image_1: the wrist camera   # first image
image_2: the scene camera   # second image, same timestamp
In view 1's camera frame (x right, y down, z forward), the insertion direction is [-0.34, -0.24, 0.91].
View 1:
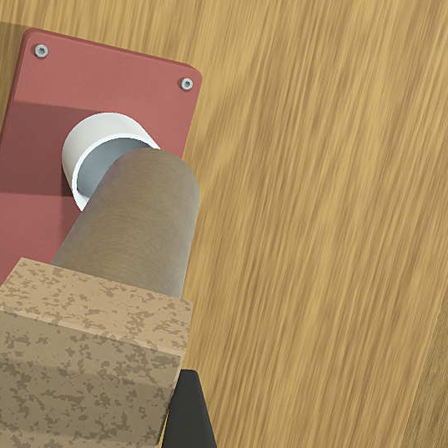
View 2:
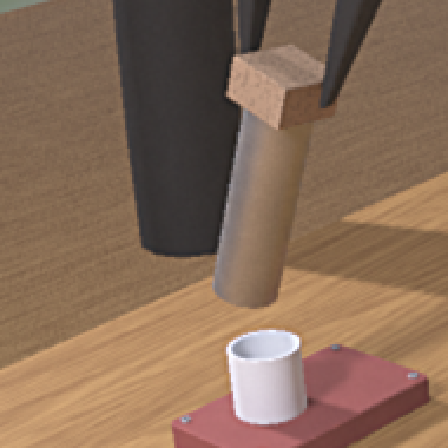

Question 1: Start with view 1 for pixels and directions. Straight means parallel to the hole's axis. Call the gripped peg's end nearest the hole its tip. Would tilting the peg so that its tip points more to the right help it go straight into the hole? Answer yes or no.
no
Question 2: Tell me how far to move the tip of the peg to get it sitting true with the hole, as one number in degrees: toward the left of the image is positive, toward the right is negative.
19°
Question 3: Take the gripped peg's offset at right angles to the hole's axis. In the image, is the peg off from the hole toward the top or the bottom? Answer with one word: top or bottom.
top
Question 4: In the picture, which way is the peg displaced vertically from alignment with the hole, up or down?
Up
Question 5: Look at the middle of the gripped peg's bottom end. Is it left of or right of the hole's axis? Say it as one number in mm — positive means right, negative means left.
+3.0
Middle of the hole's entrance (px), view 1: (122, 181)
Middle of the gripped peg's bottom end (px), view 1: (150, 195)
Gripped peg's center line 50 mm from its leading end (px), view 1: (120, 272)
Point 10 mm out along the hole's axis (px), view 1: (128, 191)
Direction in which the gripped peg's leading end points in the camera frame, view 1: [-0.01, -0.25, 0.97]
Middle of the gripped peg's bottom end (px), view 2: (245, 289)
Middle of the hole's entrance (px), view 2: (263, 345)
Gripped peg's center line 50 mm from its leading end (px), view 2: (266, 183)
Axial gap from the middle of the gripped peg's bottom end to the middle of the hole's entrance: 26.5 mm
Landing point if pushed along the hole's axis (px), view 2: (252, 348)
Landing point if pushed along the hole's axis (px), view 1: (131, 168)
